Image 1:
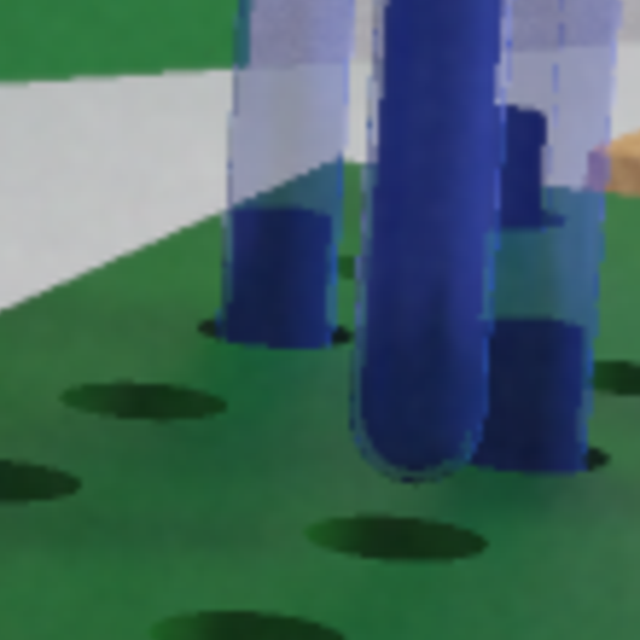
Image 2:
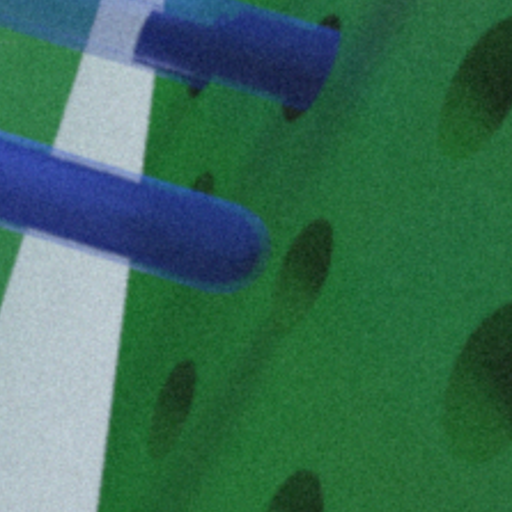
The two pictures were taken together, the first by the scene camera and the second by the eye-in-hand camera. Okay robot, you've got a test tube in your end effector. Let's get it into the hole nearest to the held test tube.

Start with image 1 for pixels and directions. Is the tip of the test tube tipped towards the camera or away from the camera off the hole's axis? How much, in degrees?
0°
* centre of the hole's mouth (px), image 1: [395, 538]
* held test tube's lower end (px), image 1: [412, 481]
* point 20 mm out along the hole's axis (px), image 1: [417, 216]
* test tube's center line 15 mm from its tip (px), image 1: [428, 239]
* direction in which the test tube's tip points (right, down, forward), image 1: [-0.06, 0.97, 0.24]
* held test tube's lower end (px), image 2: [264, 261]
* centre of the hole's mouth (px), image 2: [300, 276]
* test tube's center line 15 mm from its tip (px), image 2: [104, 211]
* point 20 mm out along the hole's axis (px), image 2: [88, 209]
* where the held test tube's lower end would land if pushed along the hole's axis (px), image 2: [305, 274]
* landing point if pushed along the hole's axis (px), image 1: [408, 541]
